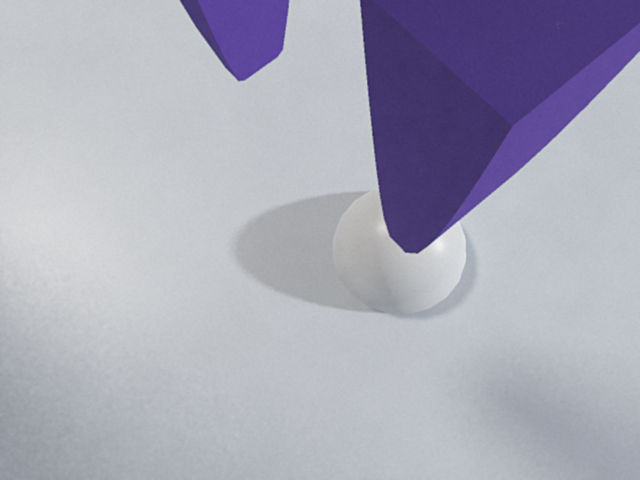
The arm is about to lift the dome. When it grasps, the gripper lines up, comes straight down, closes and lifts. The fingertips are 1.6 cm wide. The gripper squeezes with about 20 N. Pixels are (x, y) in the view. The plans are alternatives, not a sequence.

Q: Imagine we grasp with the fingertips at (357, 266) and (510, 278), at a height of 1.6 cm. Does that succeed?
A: No

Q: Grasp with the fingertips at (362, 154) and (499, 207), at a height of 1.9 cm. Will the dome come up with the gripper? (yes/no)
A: no
